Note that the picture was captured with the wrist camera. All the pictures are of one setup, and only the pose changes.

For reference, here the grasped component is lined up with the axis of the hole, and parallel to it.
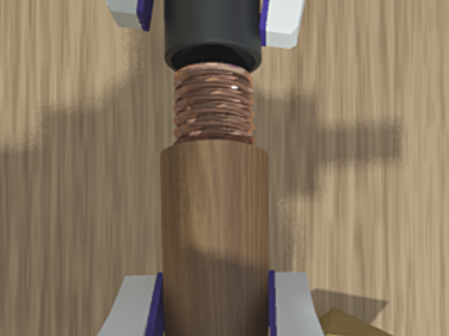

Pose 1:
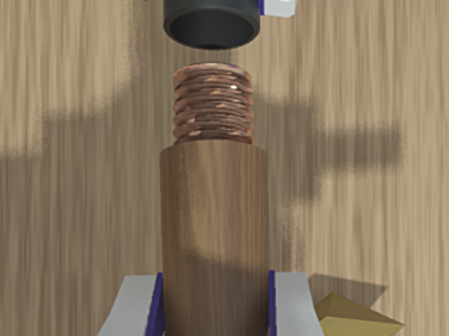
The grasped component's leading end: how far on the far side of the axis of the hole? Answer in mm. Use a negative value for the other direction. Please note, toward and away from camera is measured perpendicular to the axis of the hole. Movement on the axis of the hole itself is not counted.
0

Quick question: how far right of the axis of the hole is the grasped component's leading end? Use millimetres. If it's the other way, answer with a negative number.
0

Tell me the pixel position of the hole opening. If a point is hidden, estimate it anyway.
[212, 30]
